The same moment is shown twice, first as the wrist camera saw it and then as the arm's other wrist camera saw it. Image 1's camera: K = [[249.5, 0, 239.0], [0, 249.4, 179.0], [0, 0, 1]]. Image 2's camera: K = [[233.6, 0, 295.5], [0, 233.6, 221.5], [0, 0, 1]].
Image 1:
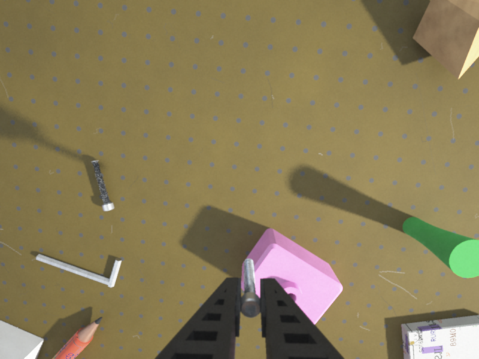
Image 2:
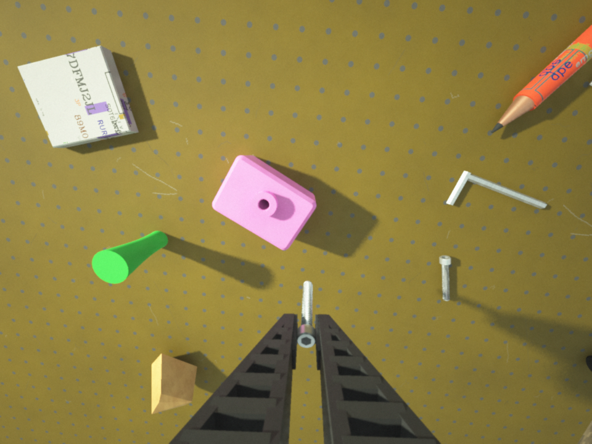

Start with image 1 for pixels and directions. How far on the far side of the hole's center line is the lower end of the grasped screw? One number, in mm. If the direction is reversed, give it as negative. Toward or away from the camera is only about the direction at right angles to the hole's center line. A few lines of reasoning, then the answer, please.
Image 1: tip at (248, 262), hole at (290, 298)
Image 2: tip at (308, 284), hole at (263, 204)
Let g be the gap along the axis, d the offset away from image 1's camera, and s the offset to the right in image 1
s ≈ -16.7 mm
In image 1 it looks -15.9 mm out along the axis: 0.59 g + 0.8 d + 0.08 s = -15.9
In image 2 it looks 14.4 mm out along the axis: 0.27 g - 0.62 d + 0.74 s = 14.4
Solving: g = 21.3 mm, d = -33.9 mm
Answer: -33.9

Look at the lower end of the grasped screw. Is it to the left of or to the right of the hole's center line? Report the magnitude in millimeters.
16.7 mm left

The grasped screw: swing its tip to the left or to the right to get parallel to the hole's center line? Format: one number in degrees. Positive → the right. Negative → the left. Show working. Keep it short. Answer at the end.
Tip at (248, 262)
30 mm back along its center line: (250, 308)
If it were straight, that would be at (248, 313)
The difference has a component of 3.4 px to the right
At about 3.37 px/mm, that's 3.4 / 3.37 = 1.0 mm
Its rear end leans asin(1.0 / 30) = 2° that way, so its tip points to the left
Answer: 2

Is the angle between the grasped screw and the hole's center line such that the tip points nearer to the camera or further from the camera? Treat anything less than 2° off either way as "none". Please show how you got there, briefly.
Tip at (248, 262)
30 mm back along its center line: (250, 308)
If it were straight, that would be at (248, 313)
The difference has a component of 4.8 px nearer to the camera
At about 3.03 px/mm, that's 4.8 / 3.03 = 1.6 mm
Its rear end leans asin(1.6 / 30) = 3° that way, so its tip points further from the camera
Answer: further
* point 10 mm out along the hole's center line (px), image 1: (294, 311)
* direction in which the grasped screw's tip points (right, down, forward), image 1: [0.02, -0.12, 0.99]
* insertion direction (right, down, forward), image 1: [0.04, -0.18, 0.98]
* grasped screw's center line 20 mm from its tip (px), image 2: (306, 317)
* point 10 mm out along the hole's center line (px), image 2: (260, 209)
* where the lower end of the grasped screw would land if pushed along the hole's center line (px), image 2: (307, 262)
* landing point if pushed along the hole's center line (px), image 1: (249, 241)

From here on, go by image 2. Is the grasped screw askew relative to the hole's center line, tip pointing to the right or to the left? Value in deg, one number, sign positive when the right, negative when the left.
1

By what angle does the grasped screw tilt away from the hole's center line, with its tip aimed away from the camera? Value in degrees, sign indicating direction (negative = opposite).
-4

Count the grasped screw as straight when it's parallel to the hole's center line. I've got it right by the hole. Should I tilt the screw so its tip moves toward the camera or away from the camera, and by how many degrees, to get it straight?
Tip away from the camera, 4°
